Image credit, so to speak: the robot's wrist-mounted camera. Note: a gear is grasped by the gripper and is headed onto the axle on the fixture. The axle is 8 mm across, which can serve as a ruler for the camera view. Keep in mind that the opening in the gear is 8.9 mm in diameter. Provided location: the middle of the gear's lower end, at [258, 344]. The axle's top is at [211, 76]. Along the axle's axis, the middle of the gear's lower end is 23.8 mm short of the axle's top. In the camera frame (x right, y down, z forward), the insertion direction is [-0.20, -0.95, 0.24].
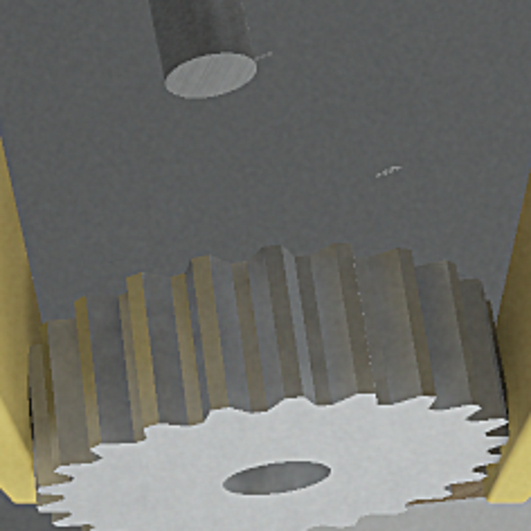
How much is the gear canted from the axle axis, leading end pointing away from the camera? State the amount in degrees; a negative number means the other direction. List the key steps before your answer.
Leading end at [258, 344]
10 mm back along its center line: [274, 456]
If it were straight, that would be at [282, 457]
The difference has a component of 2.0 px nearer to the camera
At about 2.71 px/mm, that's 2.0 / 2.71 = 0.7 mm
Its tail end leans asin(0.7 / 10) = 4° that way, so its leading end points further from the camera
Answer: 4

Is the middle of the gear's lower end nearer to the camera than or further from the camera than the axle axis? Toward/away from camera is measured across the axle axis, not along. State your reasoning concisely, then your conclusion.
Leading end at [258, 344], axle at [211, 76]
Gap along the axis ≈ 23.8 mm
Pushed straight on, it lands at [204, 88]
Its miss has a component of 11.2 px further from the camera
Scale that way ≈ 5.09 px/mm
Offset = 11.2 / 5.09 = 2.2 mm
Answer: Further

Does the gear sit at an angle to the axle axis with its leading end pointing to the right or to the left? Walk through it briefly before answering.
Leading end at [258, 344]
10 mm back along its center line: [274, 456]
If it were straight, that would be at [282, 457]
The difference has a component of 7.8 px to the left
At about 12.13 px/mm, that's 7.8 / 12.13 = 0.6 mm
Its tail end leans asin(0.6 / 10) = 3° that way, so its leading end points to the right
Answer: Right

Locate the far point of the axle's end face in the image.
[215, 95]

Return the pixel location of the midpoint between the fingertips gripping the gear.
[269, 452]

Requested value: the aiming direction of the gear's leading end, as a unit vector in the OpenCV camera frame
[-0.13, -0.94, 0.31]

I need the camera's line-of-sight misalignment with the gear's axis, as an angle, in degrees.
69

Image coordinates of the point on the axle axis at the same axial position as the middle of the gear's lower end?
[265, 334]
